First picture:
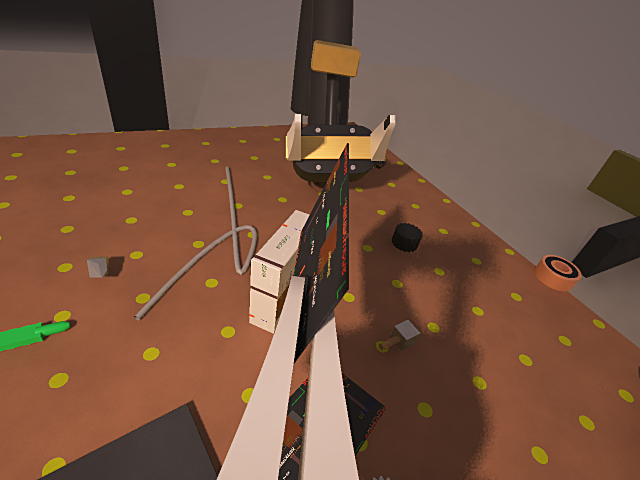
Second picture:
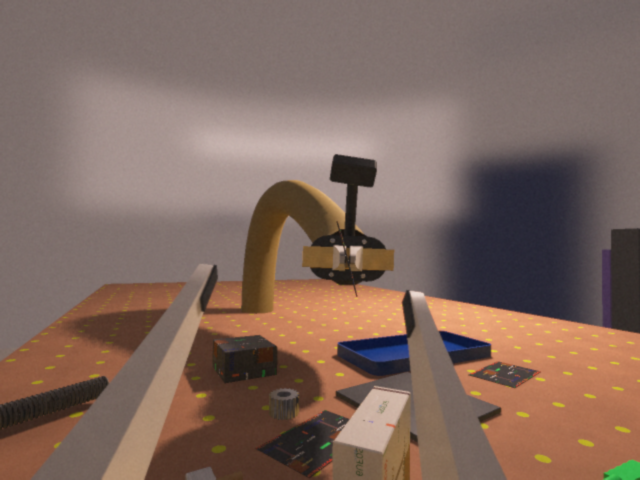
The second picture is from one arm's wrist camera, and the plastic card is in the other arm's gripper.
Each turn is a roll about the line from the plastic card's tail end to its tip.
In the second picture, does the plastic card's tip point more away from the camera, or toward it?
toward
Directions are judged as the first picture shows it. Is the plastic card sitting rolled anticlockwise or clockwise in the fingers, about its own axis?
clockwise
